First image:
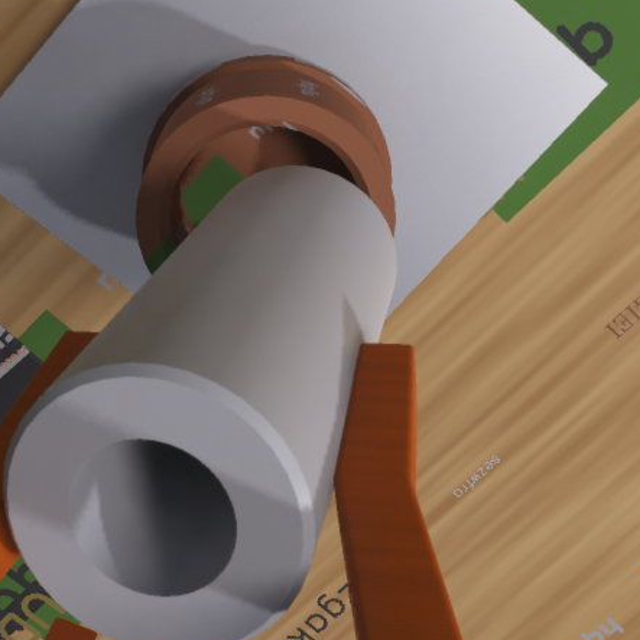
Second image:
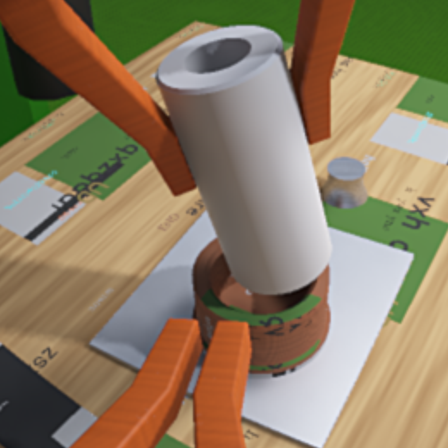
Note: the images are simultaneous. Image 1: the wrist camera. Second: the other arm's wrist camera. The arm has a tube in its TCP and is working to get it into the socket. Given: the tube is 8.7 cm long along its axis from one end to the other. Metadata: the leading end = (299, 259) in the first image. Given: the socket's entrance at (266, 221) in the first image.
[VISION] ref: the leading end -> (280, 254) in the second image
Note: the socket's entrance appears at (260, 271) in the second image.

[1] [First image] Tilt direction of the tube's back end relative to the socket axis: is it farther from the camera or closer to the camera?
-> Closer
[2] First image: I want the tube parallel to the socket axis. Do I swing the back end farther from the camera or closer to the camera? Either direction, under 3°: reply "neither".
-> neither
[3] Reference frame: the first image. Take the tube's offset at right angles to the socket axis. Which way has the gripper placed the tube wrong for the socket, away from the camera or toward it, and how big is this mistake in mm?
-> Away from the camera, 4 mm.
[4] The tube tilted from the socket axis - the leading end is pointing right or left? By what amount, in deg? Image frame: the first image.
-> Right, 13°
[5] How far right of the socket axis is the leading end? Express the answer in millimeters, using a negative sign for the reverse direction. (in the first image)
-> 7
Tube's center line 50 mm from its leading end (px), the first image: (233, 375)
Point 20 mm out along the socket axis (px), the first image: (265, 258)
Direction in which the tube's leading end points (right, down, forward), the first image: [0.18, -0.21, 0.96]
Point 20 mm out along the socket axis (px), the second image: (260, 234)
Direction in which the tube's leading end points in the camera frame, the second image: [0.23, 0.76, 0.61]
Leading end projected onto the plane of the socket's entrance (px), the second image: (279, 275)
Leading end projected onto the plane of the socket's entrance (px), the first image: (298, 237)
